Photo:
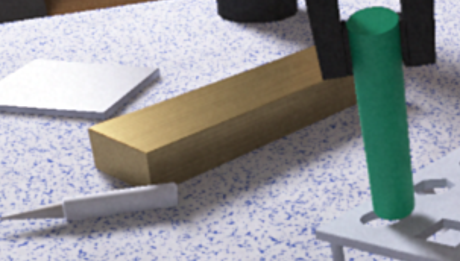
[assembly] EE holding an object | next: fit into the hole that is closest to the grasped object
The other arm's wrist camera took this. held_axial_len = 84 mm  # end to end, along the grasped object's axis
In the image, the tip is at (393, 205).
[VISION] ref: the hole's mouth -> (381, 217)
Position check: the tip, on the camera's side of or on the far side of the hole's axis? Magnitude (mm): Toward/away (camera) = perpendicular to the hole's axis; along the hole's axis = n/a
0.4 mm to the far side
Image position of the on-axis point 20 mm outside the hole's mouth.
(375, 170)
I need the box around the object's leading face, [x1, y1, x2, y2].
[372, 190, 415, 220]
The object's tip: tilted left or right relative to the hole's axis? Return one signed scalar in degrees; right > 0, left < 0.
0
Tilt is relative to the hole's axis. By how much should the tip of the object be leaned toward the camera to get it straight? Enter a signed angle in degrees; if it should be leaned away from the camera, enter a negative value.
22°
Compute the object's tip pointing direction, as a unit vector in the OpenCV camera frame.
[0.13, 0.66, 0.74]
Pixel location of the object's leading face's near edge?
(395, 220)
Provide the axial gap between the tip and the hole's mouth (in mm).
4.2
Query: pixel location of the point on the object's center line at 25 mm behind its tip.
(388, 157)
